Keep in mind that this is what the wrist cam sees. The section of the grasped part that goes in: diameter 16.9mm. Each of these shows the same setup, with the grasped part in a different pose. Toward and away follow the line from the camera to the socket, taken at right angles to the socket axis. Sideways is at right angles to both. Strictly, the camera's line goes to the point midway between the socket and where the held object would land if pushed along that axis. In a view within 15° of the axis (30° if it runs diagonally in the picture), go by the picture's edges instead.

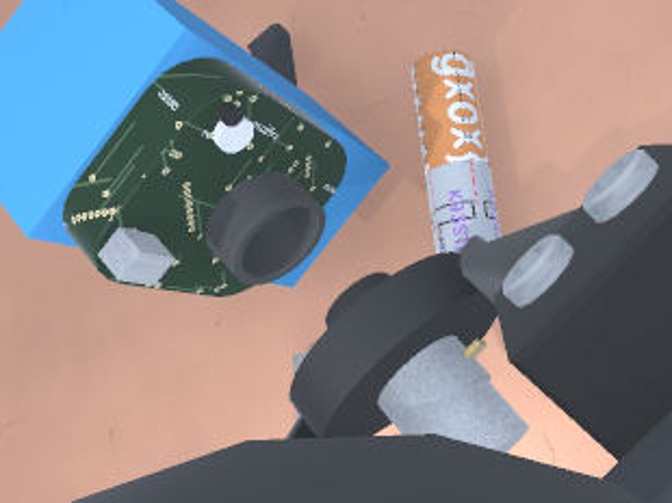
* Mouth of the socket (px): (282, 243)
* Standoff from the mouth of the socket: 23 mm

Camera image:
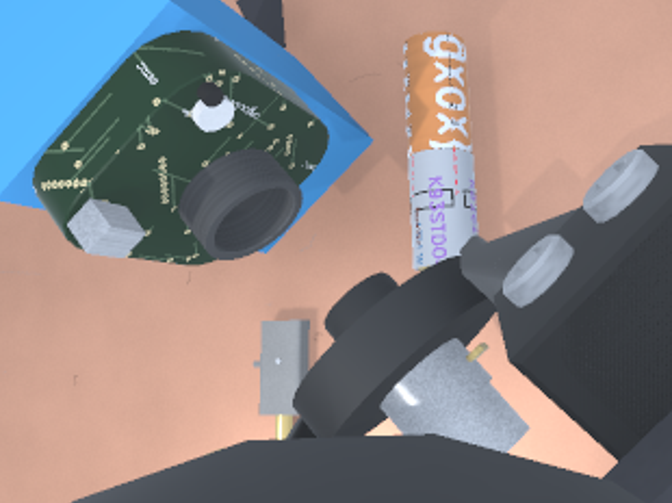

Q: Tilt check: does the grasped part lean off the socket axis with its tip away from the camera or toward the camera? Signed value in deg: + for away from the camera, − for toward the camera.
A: -2
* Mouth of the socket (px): (256, 221)
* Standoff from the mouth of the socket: 29 mm

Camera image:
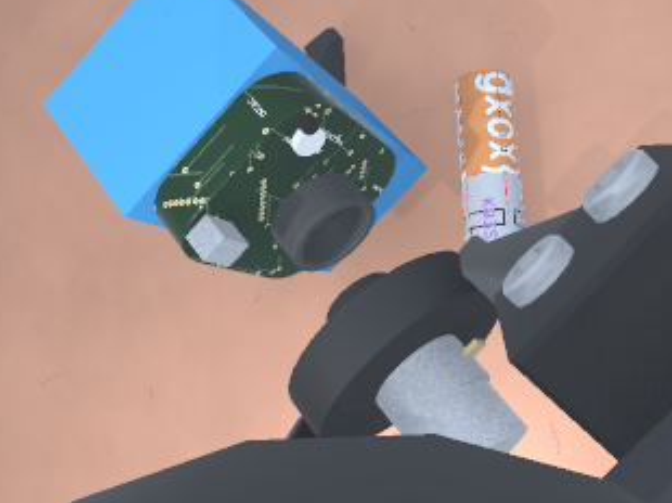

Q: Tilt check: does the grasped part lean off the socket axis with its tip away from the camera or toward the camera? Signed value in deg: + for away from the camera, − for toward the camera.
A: 3
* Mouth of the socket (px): (336, 236)
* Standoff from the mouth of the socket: 24 mm

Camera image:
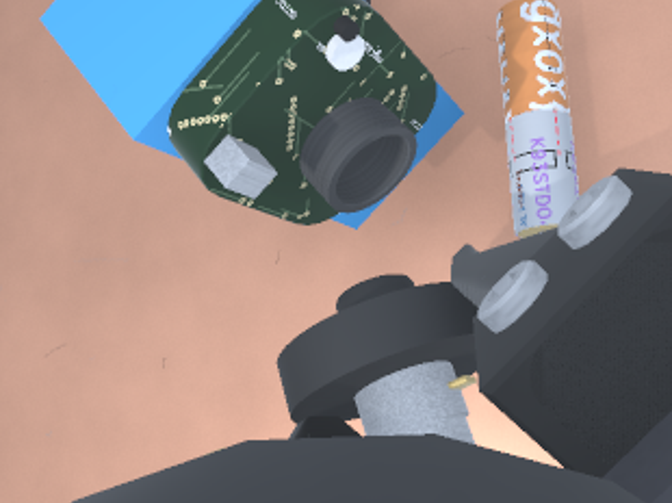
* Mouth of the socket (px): (374, 171)
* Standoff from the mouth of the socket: 20 mm
